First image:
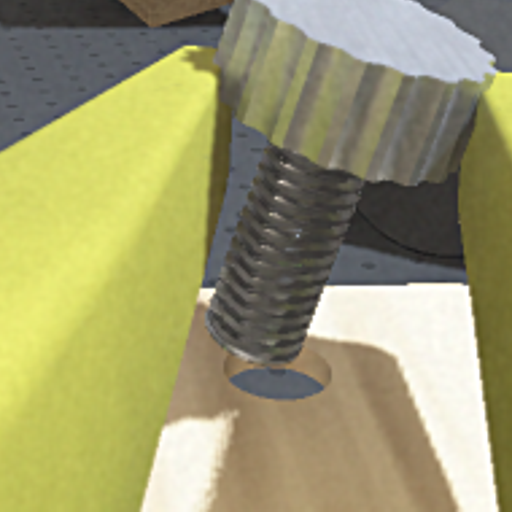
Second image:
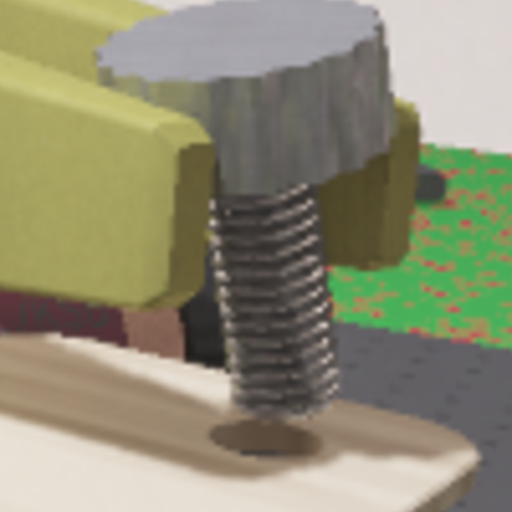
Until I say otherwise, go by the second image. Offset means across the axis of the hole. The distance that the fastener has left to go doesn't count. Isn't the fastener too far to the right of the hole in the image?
Yes
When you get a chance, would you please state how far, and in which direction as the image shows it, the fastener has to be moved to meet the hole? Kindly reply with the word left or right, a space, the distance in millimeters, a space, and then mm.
left 1 mm
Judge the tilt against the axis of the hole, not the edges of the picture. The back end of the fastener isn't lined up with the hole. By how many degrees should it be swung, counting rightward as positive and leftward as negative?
+11.8°
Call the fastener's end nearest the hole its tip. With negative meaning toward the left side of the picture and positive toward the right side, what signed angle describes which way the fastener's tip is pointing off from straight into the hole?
+11.8°
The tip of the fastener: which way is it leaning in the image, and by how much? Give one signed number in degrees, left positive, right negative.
-11.8°
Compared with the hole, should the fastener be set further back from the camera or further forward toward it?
Further forward
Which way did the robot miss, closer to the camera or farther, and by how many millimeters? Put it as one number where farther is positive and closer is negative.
+2 mm
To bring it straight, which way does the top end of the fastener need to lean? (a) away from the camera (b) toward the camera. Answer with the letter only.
a
